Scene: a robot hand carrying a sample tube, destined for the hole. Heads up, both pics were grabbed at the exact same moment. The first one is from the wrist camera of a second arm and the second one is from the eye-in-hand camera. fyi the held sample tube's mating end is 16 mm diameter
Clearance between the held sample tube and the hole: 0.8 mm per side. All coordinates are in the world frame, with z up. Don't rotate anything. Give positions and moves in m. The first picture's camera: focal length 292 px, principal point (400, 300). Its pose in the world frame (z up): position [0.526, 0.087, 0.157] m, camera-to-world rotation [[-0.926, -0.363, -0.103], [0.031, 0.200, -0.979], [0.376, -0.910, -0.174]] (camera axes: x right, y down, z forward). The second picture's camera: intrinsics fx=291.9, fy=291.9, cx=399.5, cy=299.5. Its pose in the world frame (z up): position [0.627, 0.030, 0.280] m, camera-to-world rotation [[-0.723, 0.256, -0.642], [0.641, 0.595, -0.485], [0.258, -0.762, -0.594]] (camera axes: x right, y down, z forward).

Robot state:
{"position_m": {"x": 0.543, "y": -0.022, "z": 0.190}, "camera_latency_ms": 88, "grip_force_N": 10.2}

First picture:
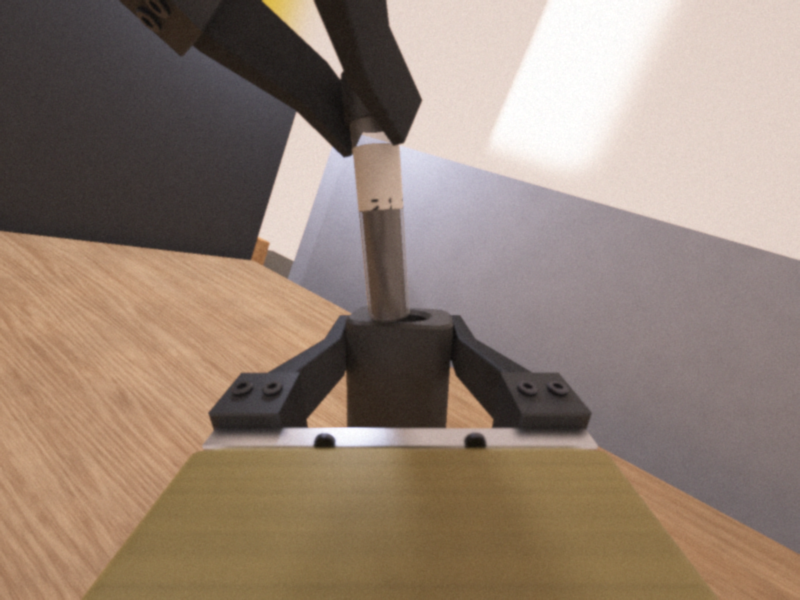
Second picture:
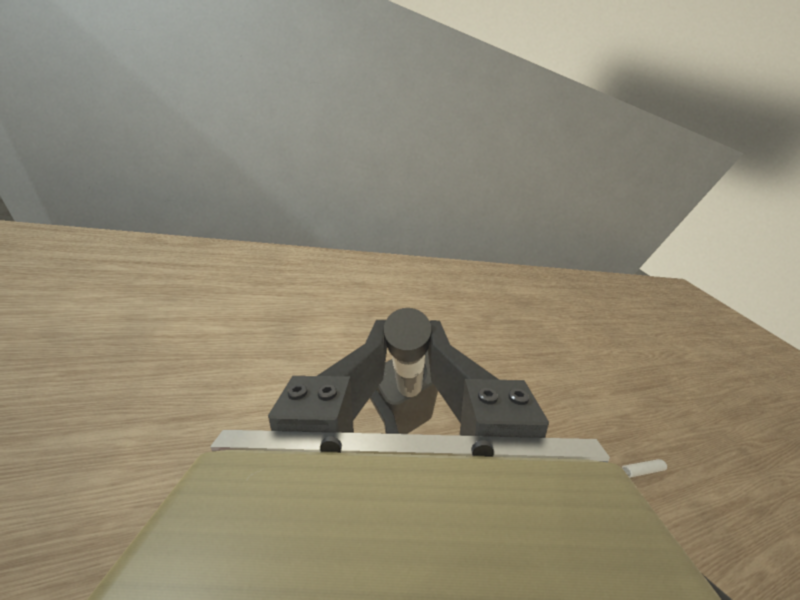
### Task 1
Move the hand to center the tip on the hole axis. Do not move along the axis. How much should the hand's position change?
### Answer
{"x": -0.007, "y": -0.007, "z": 0.003}
